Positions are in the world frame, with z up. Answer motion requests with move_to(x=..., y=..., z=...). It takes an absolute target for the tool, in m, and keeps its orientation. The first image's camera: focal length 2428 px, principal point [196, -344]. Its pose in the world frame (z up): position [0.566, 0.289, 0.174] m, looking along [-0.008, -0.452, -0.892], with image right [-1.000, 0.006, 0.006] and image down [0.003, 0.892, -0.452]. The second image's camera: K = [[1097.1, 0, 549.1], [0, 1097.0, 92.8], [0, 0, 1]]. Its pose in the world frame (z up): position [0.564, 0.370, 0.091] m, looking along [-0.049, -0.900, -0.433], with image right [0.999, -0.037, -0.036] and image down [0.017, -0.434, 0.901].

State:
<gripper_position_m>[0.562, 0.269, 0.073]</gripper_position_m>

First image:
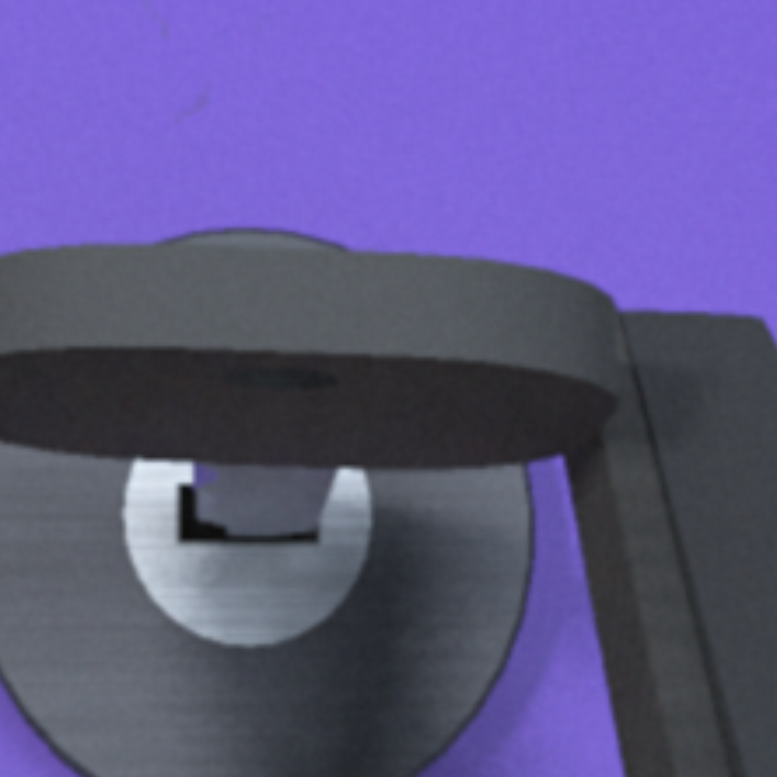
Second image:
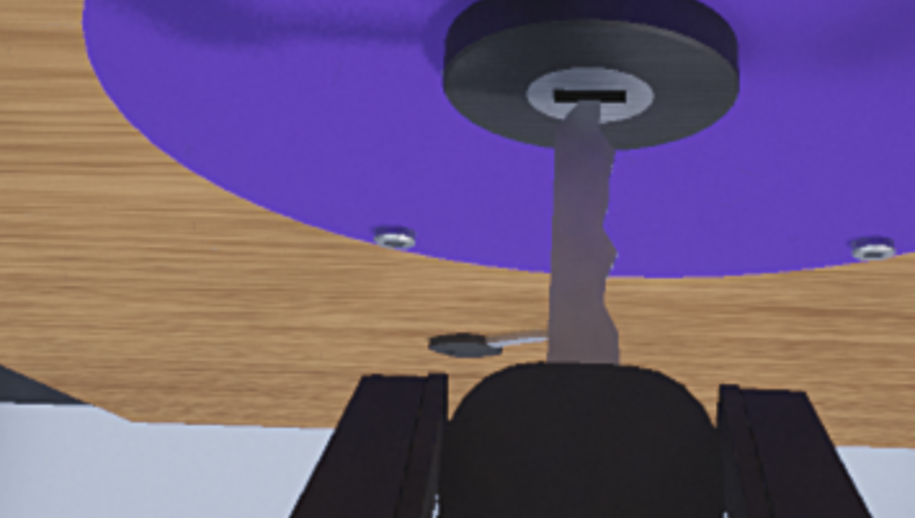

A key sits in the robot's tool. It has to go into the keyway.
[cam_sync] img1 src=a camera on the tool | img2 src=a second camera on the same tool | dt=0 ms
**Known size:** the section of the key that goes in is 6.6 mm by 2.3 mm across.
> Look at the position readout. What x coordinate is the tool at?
0.562 m
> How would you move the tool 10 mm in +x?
move_to(x=0.572, y=0.269, z=0.073)
